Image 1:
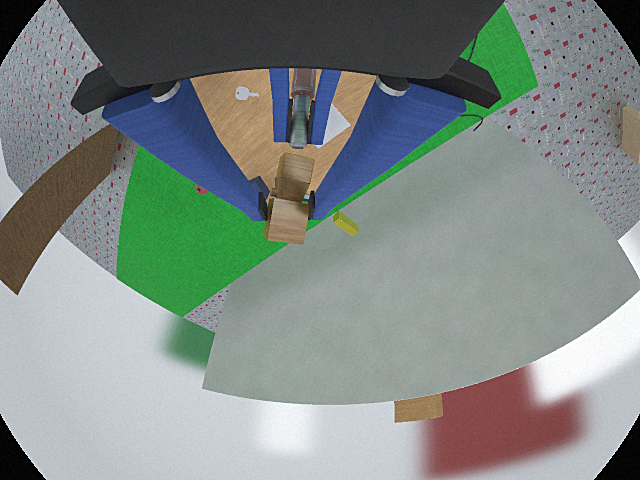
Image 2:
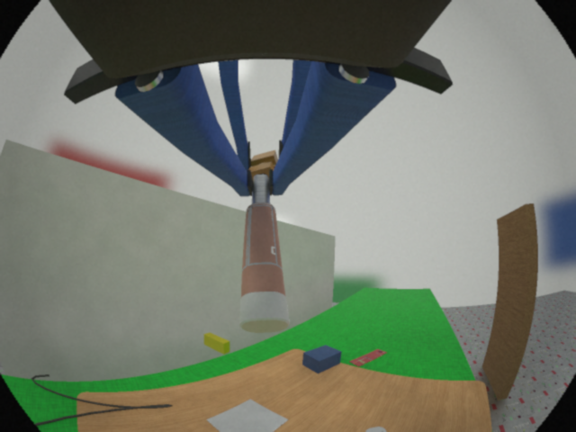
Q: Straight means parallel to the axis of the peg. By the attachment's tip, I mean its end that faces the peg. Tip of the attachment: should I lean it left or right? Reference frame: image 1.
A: Left.
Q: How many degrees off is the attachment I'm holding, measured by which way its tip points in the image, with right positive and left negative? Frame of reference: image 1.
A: 7°
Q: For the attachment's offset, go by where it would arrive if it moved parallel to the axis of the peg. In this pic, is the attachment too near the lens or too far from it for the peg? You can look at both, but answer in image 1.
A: Too far
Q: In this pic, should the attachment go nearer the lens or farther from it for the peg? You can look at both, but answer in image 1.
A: Nearer
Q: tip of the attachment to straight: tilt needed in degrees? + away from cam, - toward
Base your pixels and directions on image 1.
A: +8°
